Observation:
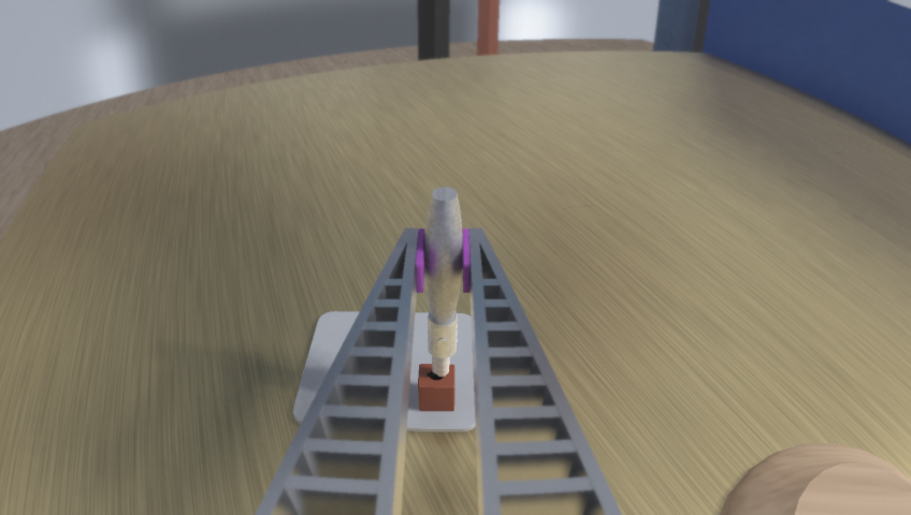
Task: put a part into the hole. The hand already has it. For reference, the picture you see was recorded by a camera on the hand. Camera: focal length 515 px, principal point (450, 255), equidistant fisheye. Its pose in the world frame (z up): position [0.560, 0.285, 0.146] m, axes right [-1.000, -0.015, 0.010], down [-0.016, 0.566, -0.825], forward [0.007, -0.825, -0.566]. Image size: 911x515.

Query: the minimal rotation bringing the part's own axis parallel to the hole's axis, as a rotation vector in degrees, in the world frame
[-1, 1, 0]

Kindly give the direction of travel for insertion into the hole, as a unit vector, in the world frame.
[0.00, 0.00, -1.00]

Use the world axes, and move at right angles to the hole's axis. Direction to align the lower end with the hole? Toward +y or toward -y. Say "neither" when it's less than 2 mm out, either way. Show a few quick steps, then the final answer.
Move to the right ≈ -1.7 mm, along [-1.00, -0.04, 0.00]
Move further from the camera ≈ 0.1 mm, along [0.04, -1.00, 0.00]
y: -1.7 × -0.04 + 0.1 × -1.0 = 0.0 mm
Answer: neither

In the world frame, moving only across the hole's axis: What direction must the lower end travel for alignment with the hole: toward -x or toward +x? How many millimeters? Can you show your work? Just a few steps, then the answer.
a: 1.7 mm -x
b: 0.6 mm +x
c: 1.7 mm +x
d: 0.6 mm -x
Move to the right ≈ -1.7 mm, along [-1.00, -0.04, 0.00]
Move further from the camera ≈ 0.1 mm, along [0.04, -1.00, 0.00]
x: -1.7 × -1.0 + 0.1 × 0.04 = 1.7 mm
Answer: c

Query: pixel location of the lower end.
(441, 373)

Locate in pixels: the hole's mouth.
(436, 374)

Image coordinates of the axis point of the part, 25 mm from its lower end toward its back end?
(442, 317)

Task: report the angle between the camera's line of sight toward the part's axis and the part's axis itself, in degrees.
43

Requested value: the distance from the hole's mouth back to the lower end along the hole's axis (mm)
1.0

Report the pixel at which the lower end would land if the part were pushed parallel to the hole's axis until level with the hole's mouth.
(441, 375)

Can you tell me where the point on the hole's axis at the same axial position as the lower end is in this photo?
(436, 372)
